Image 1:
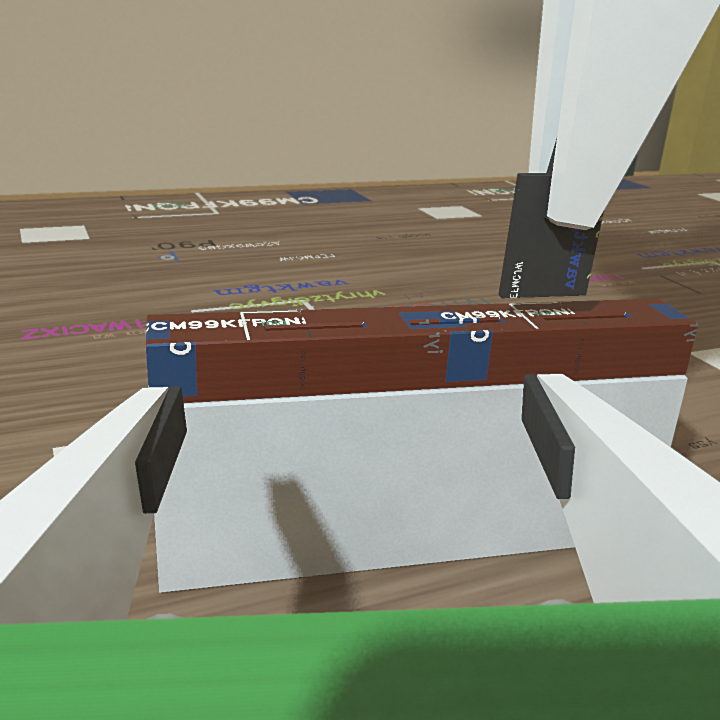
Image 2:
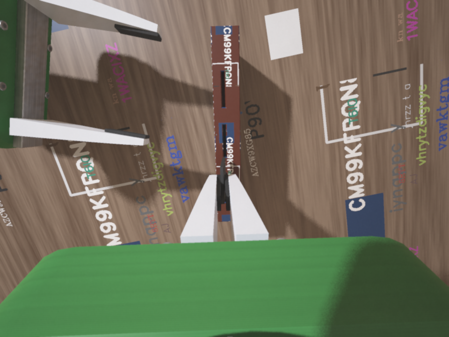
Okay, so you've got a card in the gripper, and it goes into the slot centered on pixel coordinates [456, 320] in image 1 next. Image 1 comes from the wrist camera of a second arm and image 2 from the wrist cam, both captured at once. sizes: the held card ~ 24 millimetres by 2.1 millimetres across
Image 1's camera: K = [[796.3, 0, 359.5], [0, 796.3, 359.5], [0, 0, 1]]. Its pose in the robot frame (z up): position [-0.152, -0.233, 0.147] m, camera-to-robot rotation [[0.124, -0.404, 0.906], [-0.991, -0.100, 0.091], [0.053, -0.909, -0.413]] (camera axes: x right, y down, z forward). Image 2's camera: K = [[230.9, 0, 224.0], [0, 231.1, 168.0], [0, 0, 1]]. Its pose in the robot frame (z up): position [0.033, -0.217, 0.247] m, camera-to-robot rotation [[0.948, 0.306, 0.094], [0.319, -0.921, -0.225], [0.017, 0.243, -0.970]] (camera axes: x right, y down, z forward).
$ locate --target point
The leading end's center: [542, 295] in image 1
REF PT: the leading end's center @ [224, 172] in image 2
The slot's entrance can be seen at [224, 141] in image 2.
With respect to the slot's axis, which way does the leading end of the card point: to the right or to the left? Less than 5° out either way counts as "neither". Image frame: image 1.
neither
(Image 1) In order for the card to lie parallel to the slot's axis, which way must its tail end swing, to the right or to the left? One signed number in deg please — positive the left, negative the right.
1
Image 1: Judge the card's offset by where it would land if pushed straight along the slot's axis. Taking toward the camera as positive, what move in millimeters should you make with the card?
8.6 mm
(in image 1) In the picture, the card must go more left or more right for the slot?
More left
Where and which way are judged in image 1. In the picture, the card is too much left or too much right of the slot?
Too much right
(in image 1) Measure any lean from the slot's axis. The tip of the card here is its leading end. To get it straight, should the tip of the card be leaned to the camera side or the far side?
Lean it 3° to the camera side.
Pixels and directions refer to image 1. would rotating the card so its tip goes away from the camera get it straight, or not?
no
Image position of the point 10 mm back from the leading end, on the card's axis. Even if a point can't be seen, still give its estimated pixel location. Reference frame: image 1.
[549, 259]
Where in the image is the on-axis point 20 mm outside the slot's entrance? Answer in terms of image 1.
[464, 246]
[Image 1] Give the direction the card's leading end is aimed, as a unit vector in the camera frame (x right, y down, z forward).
[-0.06, 0.88, 0.46]
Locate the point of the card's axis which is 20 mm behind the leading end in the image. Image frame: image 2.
[223, 180]
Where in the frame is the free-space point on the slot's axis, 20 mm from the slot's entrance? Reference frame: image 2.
[225, 145]
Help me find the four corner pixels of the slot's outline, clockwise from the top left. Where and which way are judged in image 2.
[222, 125], [225, 124], [226, 157], [223, 157]
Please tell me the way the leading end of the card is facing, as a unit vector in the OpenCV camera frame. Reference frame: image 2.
[0.04, -0.24, 0.97]
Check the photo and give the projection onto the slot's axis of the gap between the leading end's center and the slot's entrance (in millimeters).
6.7
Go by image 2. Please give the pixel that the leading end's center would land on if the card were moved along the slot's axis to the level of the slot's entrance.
[224, 170]
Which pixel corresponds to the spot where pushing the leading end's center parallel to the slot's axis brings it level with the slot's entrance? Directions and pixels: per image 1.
[538, 319]
